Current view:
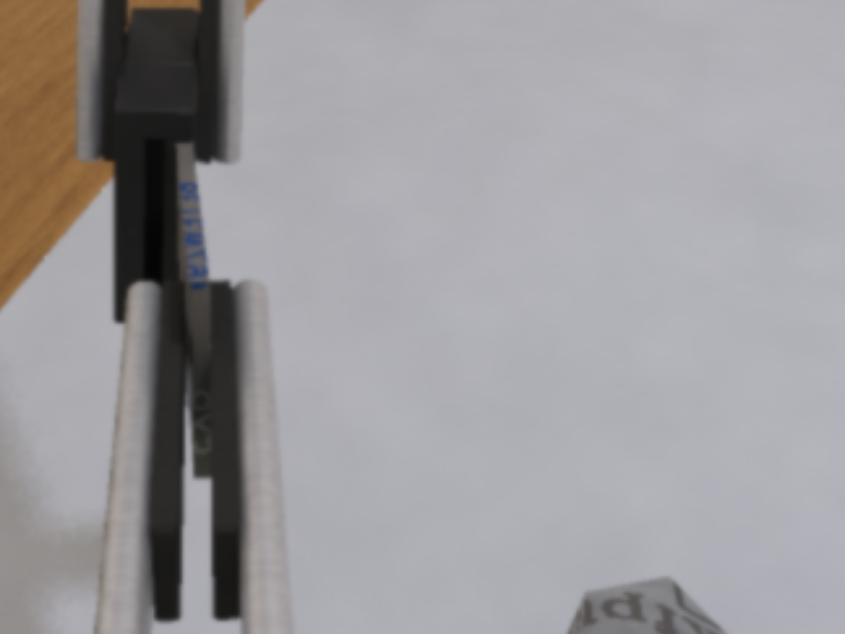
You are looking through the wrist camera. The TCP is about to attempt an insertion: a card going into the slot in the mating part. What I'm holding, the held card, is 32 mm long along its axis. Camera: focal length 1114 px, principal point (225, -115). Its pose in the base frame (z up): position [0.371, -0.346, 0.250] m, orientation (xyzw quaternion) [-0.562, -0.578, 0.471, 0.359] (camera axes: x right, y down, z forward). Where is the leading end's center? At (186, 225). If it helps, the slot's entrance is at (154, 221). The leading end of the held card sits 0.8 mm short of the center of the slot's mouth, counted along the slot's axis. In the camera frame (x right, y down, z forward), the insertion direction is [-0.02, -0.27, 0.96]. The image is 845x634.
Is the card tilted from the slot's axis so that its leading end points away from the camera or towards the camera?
Away
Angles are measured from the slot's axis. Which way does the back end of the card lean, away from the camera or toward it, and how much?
Toward the camera, 2.9 degrees.
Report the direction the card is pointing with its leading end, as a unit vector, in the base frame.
[-0.98, -0.20, -0.07]
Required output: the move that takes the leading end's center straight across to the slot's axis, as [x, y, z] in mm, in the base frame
[0.5, -4.2, 0.7]
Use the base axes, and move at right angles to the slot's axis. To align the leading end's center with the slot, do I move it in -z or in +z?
+z
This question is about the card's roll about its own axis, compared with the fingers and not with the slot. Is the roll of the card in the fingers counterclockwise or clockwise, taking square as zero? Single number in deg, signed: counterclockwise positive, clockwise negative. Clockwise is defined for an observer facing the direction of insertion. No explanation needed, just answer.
0.1
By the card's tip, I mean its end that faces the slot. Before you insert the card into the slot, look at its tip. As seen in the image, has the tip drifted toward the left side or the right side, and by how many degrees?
The left side, 3.6 degrees
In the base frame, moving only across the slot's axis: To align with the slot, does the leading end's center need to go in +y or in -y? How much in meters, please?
0.0042 m -y
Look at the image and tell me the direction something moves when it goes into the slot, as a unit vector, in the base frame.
[-0.99, -0.13, -0.03]
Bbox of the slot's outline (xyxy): [143, 138, 165, 300]
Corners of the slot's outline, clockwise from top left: (144, 138), (165, 138), (162, 300), (143, 300)
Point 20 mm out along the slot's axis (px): (146, 316)
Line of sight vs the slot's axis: 32.4 degrees
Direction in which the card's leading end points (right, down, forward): [-0.08, -0.22, 0.97]
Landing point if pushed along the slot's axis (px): (186, 222)
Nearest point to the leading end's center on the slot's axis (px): (153, 224)
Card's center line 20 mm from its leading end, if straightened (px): (183, 322)
